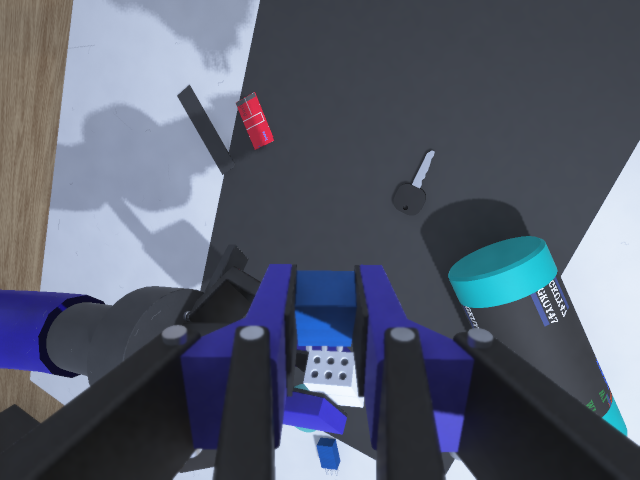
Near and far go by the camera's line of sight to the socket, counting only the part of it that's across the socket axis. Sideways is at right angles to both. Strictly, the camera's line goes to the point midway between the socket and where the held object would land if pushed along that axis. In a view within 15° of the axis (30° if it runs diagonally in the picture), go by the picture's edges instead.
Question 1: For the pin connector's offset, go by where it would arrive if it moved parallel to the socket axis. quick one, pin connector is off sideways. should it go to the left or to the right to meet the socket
to the left
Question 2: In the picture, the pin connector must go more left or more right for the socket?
More left
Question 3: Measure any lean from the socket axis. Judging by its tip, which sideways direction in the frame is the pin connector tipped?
Left
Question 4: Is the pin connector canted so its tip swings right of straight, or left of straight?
Left
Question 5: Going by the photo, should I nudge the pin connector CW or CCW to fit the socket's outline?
Nudge it 9° CW.
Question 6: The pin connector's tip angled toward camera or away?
away
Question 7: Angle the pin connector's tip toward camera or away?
toward
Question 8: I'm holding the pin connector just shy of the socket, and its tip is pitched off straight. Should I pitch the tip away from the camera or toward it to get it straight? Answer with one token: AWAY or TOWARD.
TOWARD
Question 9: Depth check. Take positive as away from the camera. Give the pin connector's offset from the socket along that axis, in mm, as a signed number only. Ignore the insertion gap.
+3.1
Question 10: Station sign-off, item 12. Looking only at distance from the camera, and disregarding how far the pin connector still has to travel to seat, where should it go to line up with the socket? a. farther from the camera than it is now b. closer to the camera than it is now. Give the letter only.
b
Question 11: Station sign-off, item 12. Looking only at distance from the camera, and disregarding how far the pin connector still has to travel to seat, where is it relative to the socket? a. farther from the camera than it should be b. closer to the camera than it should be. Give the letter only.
a
